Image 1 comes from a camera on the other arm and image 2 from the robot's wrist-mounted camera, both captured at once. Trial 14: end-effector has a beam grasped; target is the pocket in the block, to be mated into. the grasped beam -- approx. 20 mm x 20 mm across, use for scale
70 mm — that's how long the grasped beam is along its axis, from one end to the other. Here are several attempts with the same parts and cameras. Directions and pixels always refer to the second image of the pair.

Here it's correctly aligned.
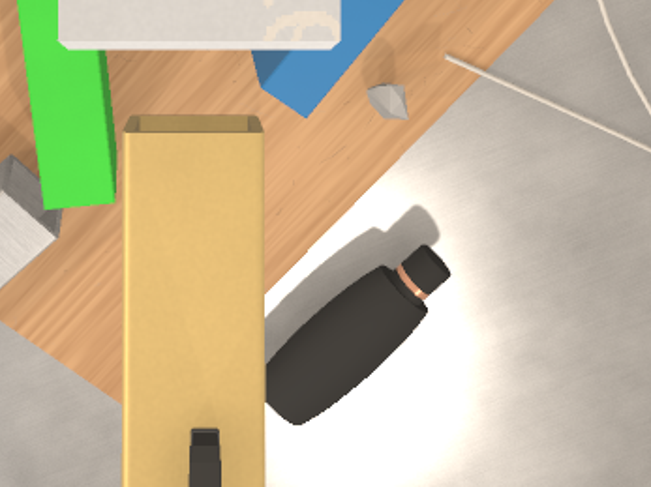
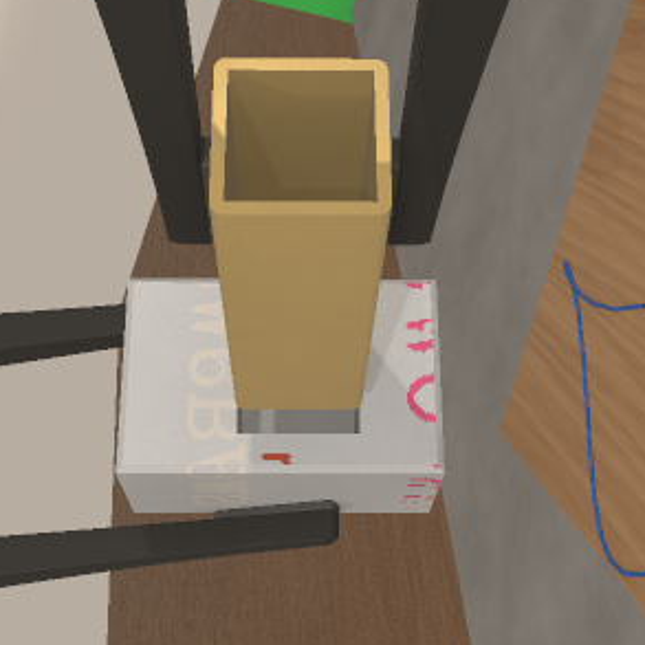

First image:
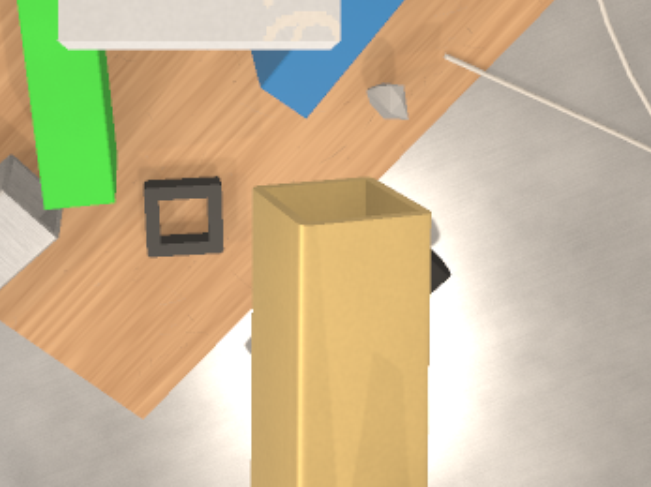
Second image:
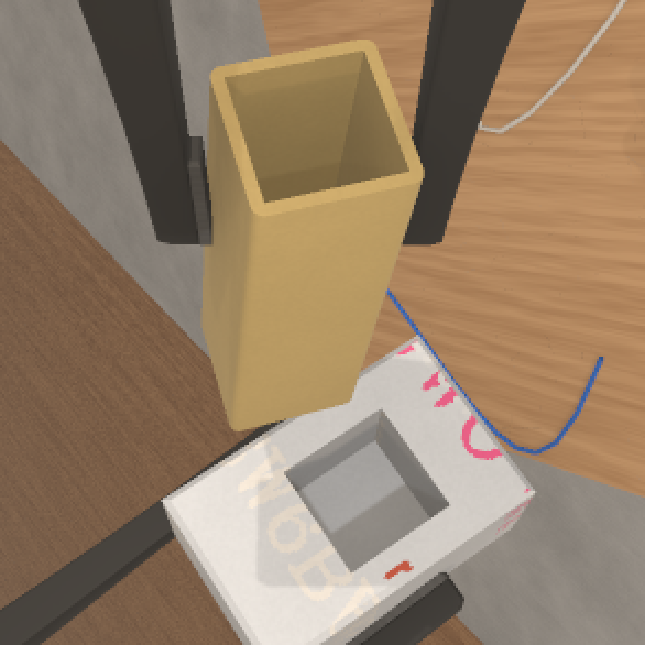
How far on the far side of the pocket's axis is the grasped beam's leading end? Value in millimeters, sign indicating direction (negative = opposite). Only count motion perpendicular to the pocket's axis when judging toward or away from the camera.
13.9
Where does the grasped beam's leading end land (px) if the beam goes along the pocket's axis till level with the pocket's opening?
(277, 404)
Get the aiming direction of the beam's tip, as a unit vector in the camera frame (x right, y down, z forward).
[-0.10, 0.47, 0.88]

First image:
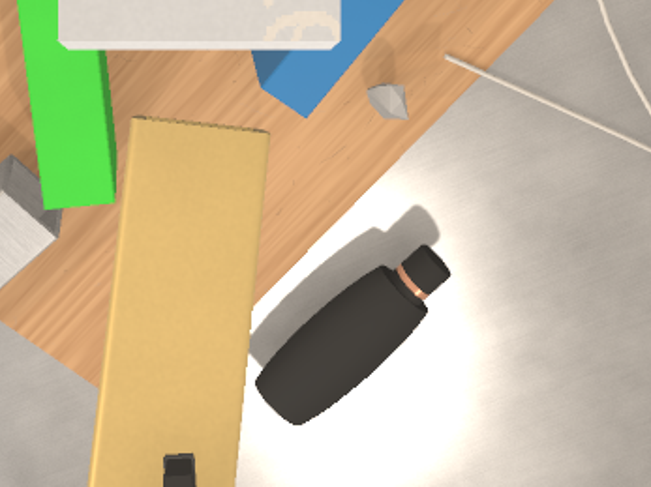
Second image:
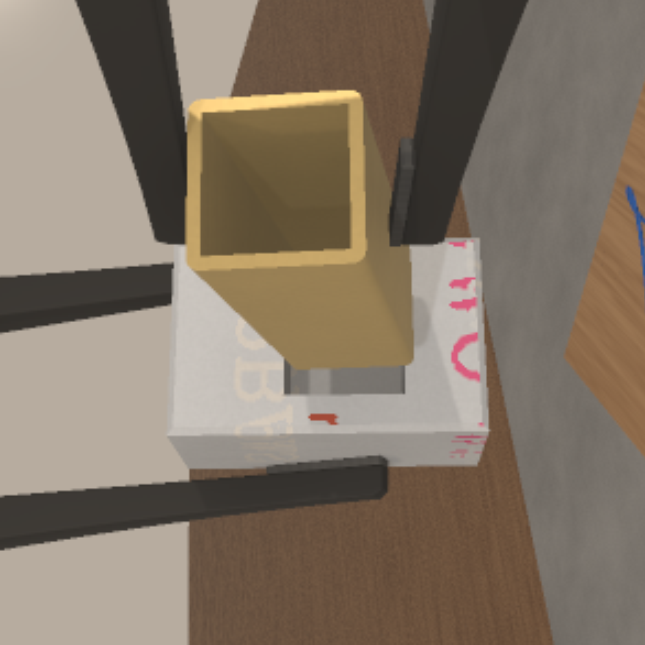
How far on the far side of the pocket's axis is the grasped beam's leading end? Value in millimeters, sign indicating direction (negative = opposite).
0.9
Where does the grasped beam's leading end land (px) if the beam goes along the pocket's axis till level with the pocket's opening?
(352, 330)
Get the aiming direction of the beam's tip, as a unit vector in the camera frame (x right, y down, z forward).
[0.13, 0.26, 0.96]

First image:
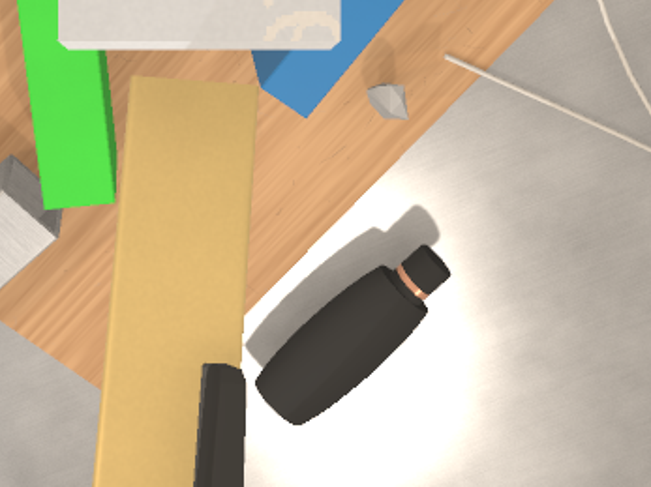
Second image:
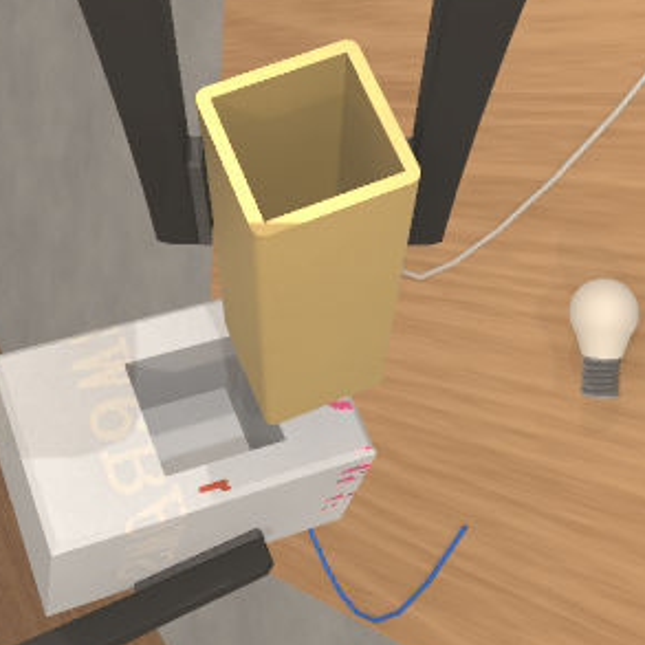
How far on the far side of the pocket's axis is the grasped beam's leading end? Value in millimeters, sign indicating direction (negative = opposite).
9.6
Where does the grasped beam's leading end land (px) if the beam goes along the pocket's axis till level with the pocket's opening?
(292, 375)
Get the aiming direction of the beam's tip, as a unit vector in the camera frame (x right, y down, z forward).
[-0.03, 0.43, 0.90]

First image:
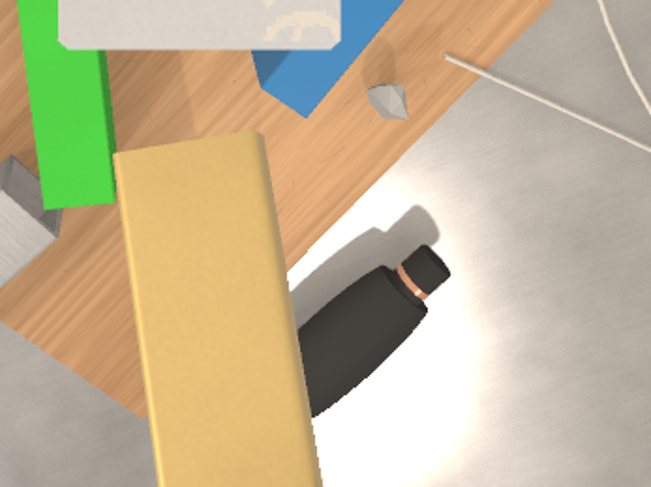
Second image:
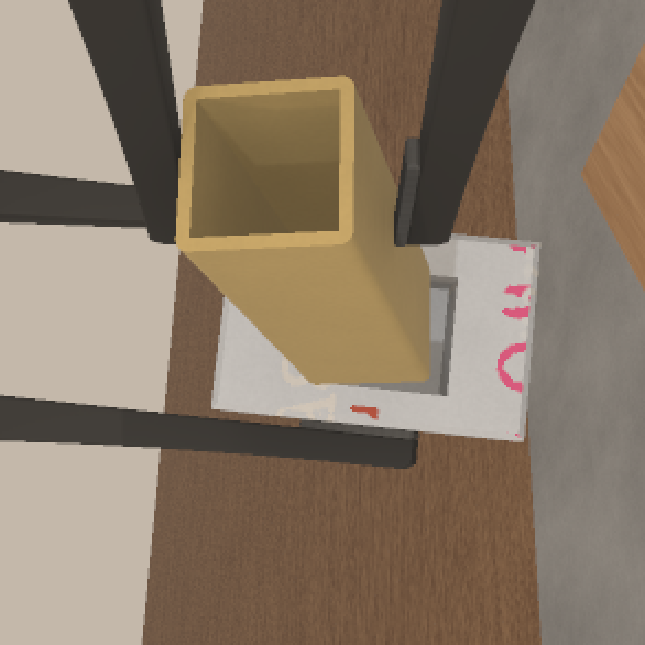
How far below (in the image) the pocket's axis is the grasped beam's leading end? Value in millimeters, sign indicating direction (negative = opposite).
-0.2
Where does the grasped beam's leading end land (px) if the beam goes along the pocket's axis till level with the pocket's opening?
(366, 329)
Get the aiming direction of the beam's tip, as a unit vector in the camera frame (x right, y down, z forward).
[0.19, 0.32, 0.93]
